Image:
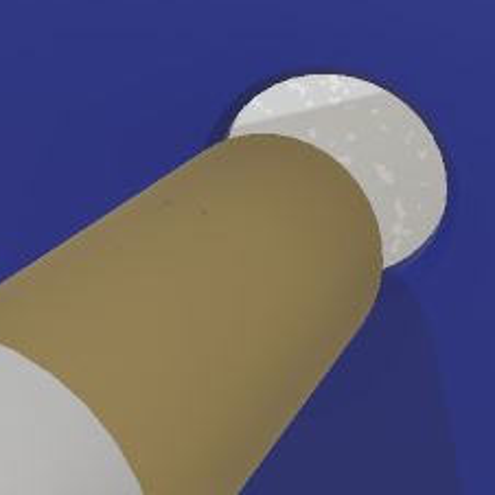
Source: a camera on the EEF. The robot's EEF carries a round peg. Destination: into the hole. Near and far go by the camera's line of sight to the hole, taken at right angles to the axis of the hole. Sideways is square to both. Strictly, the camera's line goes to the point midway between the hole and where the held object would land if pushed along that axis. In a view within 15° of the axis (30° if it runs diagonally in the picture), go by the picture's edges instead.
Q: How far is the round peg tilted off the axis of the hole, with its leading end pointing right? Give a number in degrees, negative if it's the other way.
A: 9
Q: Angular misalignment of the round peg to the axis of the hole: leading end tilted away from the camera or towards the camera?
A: Away
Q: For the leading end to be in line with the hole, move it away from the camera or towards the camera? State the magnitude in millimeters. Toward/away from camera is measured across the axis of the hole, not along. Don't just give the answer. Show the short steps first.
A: Leading end at (267, 251), hole at (328, 189)
Gap along the axis ≈ 11.6 mm
Pushed straight in, it lands at (290, 206)
Its miss has a component of 31.4 px away from the camera
Scale that way ≈ 6.88 px/mm
Offset = 31.4 / 6.88 = 4.6 mm
=> 4.6 mm towards
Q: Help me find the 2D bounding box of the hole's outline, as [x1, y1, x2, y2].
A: [214, 80, 444, 295]
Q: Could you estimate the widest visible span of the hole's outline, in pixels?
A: 234
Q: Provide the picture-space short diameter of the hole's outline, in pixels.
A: 211
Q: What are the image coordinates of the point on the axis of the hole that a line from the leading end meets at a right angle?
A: (307, 233)
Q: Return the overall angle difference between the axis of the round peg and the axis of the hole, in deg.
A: 12
